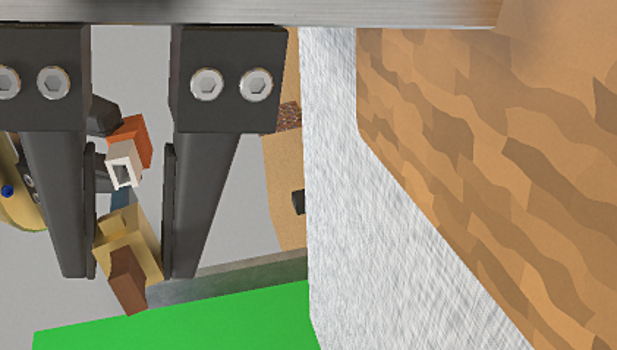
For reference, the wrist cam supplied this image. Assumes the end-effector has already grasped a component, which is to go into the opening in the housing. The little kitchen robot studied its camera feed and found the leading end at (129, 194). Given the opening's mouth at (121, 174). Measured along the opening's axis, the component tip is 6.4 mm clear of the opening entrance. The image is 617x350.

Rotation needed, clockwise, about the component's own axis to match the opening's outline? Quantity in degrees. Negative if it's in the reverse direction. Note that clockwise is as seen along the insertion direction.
9

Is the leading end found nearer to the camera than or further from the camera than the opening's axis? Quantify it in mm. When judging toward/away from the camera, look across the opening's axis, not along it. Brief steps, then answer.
Leading end at (129, 194), opening at (121, 174)
Gap along the axis ≈ 6.4 mm
Pushed straight in, it lands at (132, 181)
Its miss has a component of 4.6 px further from the camera
Scale that way ≈ 3.01 px/mm
Offset = 4.6 / 3.01 = 1.5 mm
Answer: 1.5 mm further

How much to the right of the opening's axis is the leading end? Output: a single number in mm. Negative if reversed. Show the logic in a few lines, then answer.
Leading end at (129, 194), opening at (121, 174)
Gap along the axis ≈ 6.4 mm
Pushed straight in, it lands at (132, 181)
Its miss has a component of 11.8 px to the right
Scale that way ≈ 3.61 px/mm
Offset = 11.8 / 3.61 = 3.3 mm
Answer: 3.3

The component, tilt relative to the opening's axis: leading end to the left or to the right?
Left

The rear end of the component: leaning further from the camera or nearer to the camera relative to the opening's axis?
Nearer

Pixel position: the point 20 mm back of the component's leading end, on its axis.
(128, 226)

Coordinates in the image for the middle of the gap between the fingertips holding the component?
(128, 270)

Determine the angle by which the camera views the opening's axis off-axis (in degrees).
33

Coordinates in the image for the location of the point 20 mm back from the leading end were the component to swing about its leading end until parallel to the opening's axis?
(117, 241)

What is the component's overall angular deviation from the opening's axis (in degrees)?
15
